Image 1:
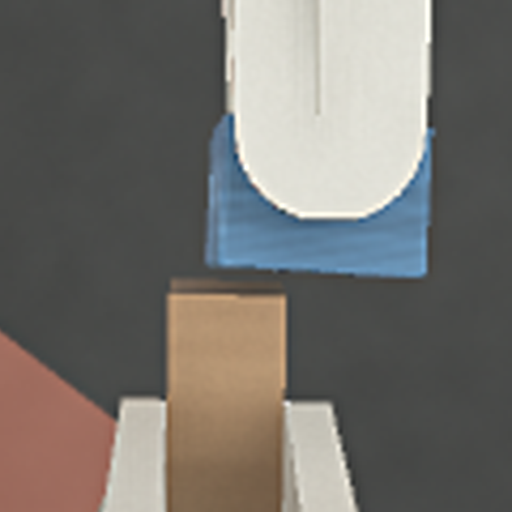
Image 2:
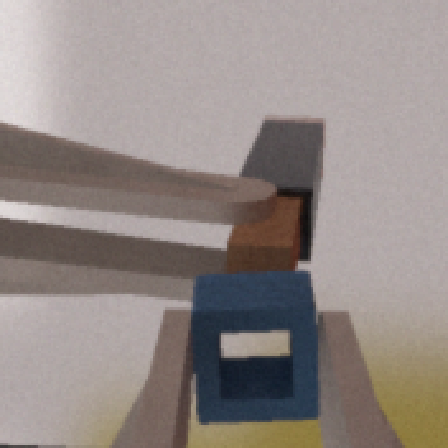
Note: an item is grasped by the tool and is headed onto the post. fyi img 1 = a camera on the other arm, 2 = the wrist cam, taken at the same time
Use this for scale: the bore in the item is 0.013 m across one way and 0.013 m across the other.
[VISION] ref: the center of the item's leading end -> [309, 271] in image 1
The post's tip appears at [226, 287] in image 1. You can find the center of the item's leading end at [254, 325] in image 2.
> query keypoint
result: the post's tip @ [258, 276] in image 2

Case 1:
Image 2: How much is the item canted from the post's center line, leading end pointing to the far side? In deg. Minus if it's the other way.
-1

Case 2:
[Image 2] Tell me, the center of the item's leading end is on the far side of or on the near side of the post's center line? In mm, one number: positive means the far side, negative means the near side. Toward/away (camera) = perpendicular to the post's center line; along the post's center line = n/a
8.9

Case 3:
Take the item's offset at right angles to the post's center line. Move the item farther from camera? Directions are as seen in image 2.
No

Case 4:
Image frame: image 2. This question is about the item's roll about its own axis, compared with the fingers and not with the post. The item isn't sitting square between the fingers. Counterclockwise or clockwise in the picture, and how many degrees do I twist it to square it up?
Clockwise, 4°

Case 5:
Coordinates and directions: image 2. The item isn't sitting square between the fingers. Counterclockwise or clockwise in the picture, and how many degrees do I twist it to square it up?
Clockwise, 4°

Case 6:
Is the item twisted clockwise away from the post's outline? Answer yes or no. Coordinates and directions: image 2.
No

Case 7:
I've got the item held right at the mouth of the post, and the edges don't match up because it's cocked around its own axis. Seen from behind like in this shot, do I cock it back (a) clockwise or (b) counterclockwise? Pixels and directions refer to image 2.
a

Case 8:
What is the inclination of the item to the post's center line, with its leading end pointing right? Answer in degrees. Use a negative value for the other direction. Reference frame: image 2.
-7

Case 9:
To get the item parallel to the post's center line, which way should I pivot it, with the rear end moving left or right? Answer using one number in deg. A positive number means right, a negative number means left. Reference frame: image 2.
-7
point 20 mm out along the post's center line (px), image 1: [230, 107]
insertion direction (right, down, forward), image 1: [-0.02, 1.00, 0.02]
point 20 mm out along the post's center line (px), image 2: [246, 319]
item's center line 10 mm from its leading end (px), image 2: [255, 350]
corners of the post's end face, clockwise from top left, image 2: [226, 243], [291, 247], [289, 309], [225, 305]
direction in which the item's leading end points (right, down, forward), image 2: [0.00, -0.25, 0.97]
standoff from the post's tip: 2.0 mm
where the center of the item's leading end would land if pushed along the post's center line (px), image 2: [255, 321]
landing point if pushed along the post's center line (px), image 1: [308, 289]

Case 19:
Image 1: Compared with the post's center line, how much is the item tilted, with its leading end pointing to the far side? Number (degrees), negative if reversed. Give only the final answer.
-7

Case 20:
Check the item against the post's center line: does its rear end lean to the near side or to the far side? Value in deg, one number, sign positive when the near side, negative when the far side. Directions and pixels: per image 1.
-7
